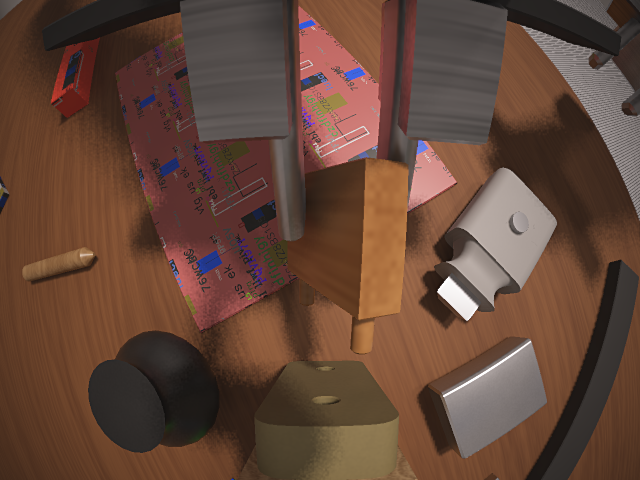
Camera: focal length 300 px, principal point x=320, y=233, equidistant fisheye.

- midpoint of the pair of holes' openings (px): x=325, y=381
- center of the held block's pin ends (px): x=328, y=323
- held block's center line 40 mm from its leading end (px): x=334, y=175
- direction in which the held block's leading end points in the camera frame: [-0.03, 1.00, 0.09]
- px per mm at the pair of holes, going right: 3.6
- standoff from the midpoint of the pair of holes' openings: 16.7 mm
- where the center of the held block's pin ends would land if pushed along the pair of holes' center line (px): x=329, y=381
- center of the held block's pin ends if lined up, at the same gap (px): x=325, y=323
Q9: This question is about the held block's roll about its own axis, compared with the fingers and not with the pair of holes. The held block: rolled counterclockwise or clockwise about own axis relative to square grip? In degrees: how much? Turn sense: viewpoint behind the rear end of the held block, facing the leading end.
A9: counterclockwise, 23.0°
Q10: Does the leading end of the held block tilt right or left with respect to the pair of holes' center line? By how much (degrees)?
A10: left, 2.5°
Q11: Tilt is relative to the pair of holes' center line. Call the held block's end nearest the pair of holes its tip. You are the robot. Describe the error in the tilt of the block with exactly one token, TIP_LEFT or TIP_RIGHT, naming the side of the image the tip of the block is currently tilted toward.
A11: TIP_LEFT
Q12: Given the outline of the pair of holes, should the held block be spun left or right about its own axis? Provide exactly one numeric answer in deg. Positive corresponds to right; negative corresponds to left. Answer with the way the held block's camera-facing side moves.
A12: -23.3
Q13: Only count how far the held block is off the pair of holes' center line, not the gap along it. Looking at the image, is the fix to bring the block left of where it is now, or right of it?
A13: The fix is to bring it left.
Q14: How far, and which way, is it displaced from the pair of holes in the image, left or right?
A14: 1.0 mm right
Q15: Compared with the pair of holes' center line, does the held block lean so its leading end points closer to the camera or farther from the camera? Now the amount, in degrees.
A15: farther, 19.0°
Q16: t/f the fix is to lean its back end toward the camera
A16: false
